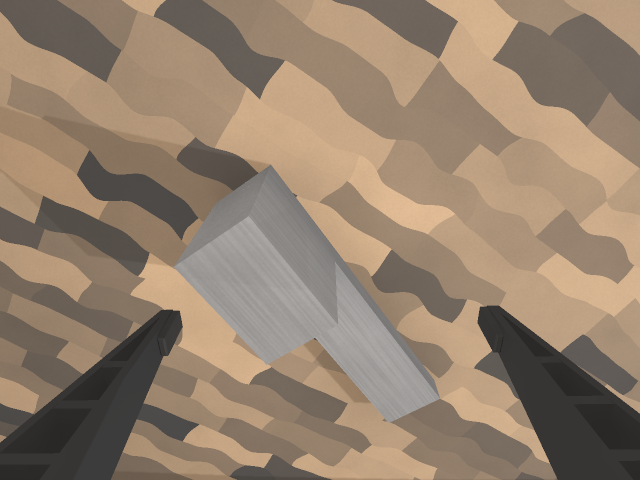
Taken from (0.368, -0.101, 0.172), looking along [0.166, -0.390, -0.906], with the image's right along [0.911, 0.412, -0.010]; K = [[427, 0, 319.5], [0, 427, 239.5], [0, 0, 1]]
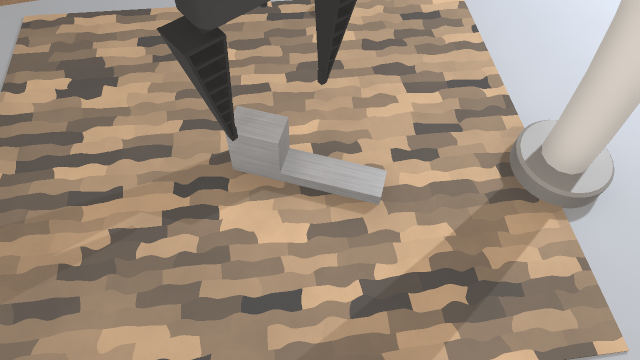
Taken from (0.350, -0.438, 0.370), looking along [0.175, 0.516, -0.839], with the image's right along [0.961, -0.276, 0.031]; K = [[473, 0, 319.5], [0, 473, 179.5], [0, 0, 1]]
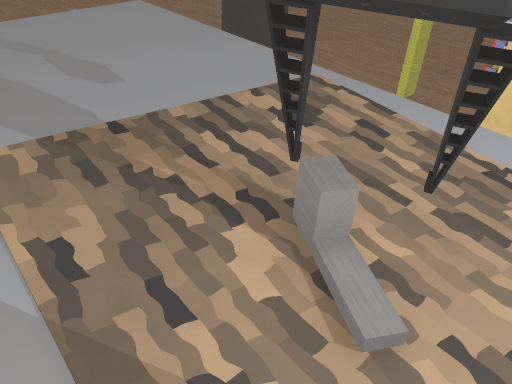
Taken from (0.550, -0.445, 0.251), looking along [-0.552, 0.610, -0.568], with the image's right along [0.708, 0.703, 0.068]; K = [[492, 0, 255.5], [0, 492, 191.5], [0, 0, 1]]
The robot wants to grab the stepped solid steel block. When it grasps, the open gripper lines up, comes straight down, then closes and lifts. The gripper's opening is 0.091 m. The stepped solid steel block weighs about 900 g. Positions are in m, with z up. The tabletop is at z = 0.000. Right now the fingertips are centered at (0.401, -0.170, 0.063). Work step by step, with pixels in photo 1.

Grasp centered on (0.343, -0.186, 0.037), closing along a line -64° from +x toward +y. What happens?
Open fingertips: (134, 120) and (183, 352)
Their height above the table: 0.037 m
Way in: clear.
Between the pads: nothing. They close 0.008 m to the side of it.
Answer: The fingers miss it, and close on air.
